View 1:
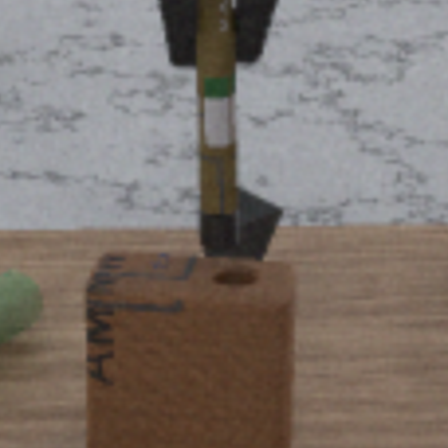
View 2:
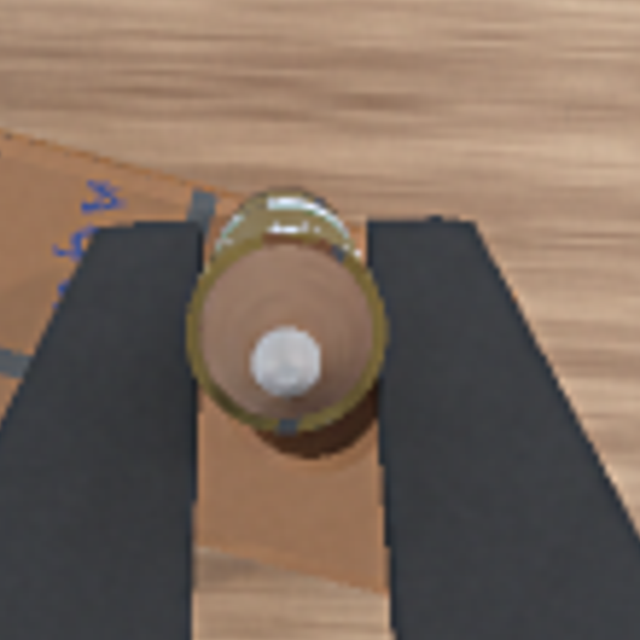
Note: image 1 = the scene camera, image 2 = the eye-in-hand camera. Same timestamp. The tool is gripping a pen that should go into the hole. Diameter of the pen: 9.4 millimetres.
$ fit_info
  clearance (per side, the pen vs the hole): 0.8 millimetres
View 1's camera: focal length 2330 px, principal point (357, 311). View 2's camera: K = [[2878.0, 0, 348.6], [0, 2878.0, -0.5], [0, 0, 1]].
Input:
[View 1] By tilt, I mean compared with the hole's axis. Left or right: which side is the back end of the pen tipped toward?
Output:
Left
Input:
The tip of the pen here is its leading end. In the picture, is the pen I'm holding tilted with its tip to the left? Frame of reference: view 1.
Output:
No
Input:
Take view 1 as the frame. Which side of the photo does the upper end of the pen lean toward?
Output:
The left.
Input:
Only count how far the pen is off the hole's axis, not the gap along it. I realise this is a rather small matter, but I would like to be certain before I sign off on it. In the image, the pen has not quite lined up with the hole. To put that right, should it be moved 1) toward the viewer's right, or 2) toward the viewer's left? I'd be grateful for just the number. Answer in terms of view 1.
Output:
1
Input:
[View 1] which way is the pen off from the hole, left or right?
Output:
left
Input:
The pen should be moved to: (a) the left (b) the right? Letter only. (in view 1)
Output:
b
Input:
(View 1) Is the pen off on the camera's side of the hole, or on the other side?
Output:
the other side
